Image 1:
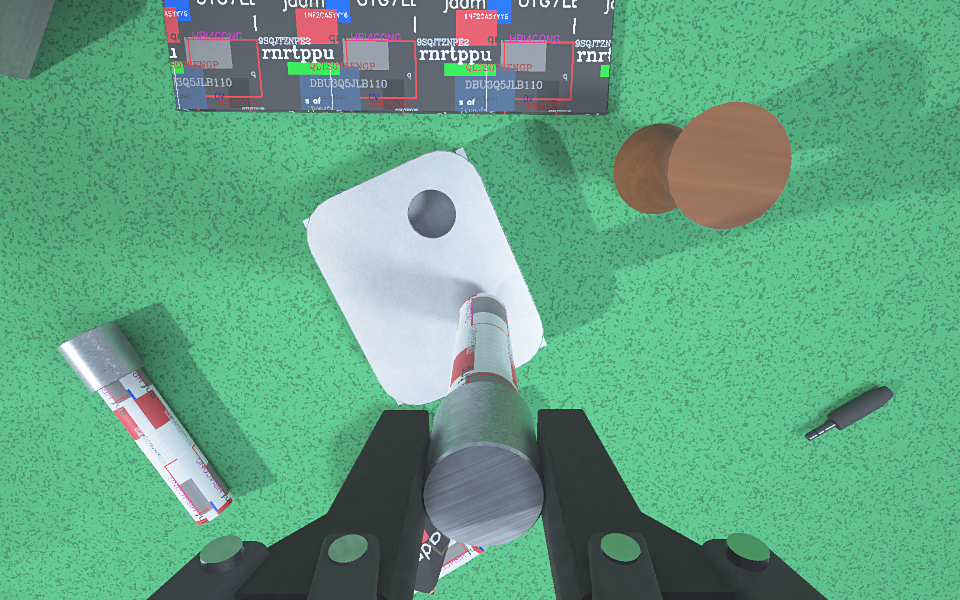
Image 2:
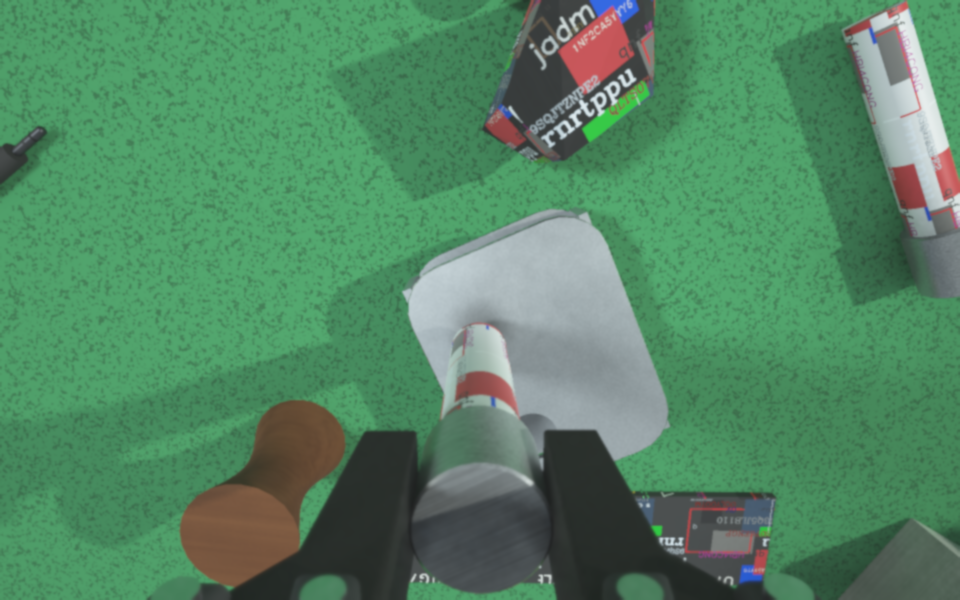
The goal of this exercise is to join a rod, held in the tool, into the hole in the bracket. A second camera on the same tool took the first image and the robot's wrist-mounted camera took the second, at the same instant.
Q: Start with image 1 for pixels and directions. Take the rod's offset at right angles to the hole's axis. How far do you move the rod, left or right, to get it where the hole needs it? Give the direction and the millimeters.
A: 19.2 mm left

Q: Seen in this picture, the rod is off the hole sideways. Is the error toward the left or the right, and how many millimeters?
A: Toward the right, 19.2 mm

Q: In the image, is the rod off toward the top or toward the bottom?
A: Bottom

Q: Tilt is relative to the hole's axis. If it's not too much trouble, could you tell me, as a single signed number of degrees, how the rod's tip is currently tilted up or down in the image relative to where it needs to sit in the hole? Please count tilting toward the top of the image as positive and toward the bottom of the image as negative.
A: +3°

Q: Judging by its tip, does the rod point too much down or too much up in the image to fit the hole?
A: up
